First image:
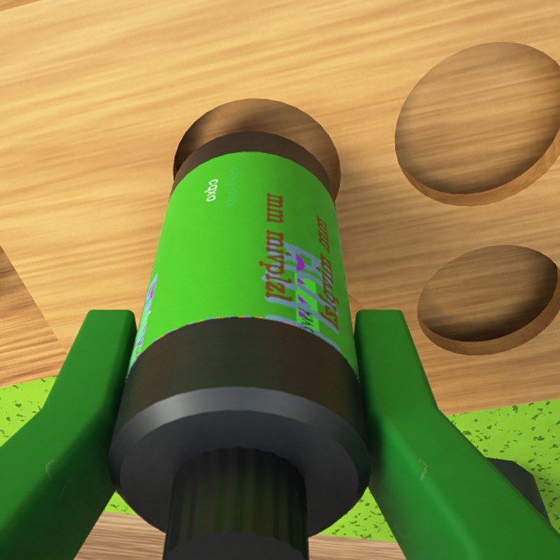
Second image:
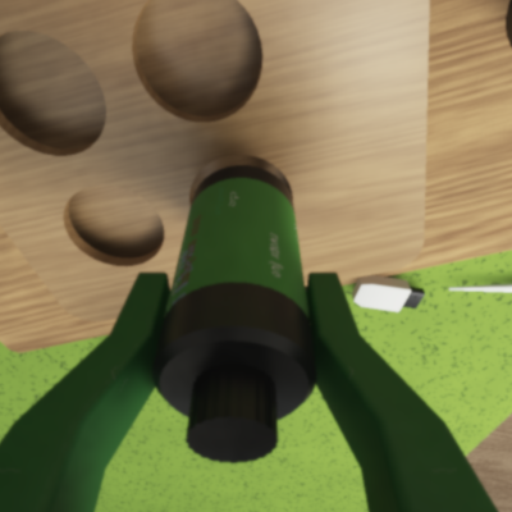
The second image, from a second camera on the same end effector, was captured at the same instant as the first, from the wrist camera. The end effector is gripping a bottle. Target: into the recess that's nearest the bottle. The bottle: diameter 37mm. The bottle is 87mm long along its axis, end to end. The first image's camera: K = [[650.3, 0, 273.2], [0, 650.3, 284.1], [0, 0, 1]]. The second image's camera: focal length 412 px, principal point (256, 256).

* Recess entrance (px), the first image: (257, 178)
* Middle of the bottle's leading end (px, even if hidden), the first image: (252, 202)
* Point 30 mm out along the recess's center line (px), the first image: (254, 253)
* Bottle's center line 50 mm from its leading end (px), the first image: (245, 358)
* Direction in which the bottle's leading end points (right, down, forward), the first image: [0.00, -0.63, 0.78]
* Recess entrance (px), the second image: (241, 202)
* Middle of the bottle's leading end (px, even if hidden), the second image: (242, 209)
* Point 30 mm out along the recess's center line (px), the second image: (238, 251)
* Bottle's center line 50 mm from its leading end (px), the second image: (238, 307)
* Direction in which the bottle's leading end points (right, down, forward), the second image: [0.00, -0.62, 0.78]
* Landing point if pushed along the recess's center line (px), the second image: (243, 198)
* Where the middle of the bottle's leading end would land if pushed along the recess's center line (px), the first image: (253, 185)
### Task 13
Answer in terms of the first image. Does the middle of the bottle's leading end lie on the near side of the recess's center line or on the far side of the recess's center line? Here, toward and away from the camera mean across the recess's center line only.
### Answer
Far side
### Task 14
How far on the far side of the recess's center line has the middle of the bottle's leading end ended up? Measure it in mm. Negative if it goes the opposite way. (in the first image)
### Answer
2
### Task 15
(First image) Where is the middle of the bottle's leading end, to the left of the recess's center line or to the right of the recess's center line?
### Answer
Left
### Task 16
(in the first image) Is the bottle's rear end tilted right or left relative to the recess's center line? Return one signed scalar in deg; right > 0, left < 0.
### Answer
0
